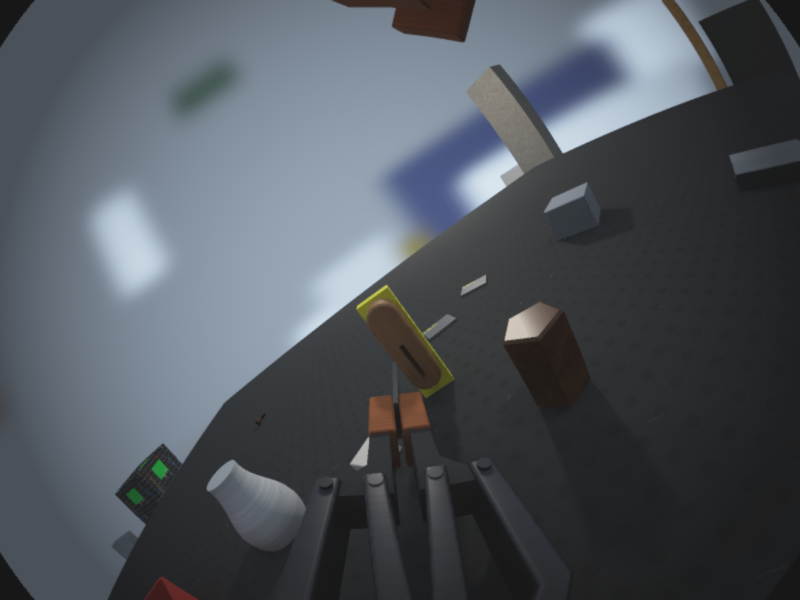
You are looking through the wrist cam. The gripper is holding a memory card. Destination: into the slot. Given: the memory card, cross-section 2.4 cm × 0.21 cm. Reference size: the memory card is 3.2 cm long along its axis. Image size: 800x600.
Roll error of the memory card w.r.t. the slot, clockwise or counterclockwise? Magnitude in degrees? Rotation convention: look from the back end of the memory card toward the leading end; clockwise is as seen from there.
30 deg clockwise

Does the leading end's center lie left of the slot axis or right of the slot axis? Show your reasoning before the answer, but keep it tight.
Leading end at (396, 380), slot at (413, 361)
Gap along the axis ≈ 10.4 mm
Pushed straight in, it lands at (395, 372)
Its miss has a component of 19.8 px left
Scale that way ≈ 1.76 px/mm
Offset = 19.8 / 1.76 = 11.2 mm
So: left

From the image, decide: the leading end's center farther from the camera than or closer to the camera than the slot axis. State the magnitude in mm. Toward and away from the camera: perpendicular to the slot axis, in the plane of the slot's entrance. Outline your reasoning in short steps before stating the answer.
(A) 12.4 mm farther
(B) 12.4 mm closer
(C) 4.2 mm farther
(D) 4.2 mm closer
Leading end at (396, 380), slot at (413, 361)
Gap along the axis ≈ 10.4 mm
Pushed straight in, it lands at (395, 372)
Its miss has a component of 6.7 px farther from the camera
Scale that way ≈ 1.58 px/mm
Offset = 6.7 / 1.58 = 4.2 mm
So: C

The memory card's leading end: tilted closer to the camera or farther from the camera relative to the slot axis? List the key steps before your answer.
If it were straight, the memory card would be seen about 27° from end-on
It's seen about 37° from end-on
Its back end leans 37 - 27 = 10° farther from the camera, so its leading end points closer to the camera
So: closer
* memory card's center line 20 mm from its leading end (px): (397, 405)
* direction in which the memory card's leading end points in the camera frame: [-0.03, -0.36, 0.93]
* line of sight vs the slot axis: 24 deg
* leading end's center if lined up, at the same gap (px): (415, 369)
